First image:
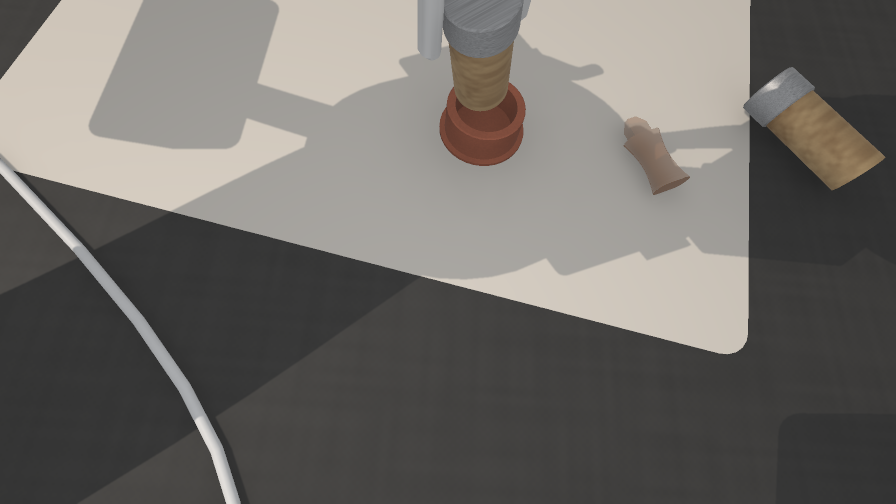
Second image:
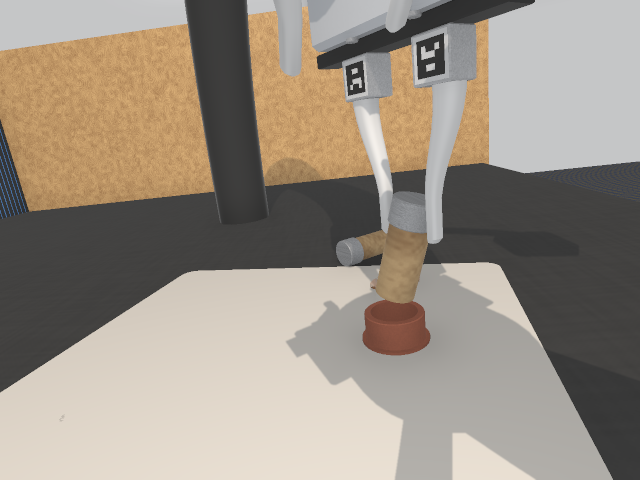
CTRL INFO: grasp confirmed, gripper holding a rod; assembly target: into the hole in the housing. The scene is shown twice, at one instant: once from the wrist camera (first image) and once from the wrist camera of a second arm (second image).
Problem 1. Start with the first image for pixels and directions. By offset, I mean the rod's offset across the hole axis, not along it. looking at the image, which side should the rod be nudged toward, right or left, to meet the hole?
right

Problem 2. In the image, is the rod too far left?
Yes

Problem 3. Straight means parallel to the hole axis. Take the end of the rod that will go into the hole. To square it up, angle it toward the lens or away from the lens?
Toward the lens

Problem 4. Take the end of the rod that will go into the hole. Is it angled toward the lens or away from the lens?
Away from the lens

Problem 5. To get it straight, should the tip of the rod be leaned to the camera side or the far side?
Lean it 15° to the camera side.

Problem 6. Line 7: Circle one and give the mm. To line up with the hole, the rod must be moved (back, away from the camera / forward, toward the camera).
Back, away from the camera, 1.1 mm

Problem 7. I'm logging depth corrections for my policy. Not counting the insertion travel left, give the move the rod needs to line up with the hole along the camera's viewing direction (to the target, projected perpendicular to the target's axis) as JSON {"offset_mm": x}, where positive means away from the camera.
{"offset_mm": 1.1}

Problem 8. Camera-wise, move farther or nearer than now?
Farther

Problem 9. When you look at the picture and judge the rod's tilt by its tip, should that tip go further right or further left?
The tip should go further left.

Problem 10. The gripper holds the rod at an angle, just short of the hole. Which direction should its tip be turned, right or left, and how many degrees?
Left, 5 degrees

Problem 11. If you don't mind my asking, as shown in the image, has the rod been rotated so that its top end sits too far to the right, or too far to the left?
Its top end sits 5° too far to the left.
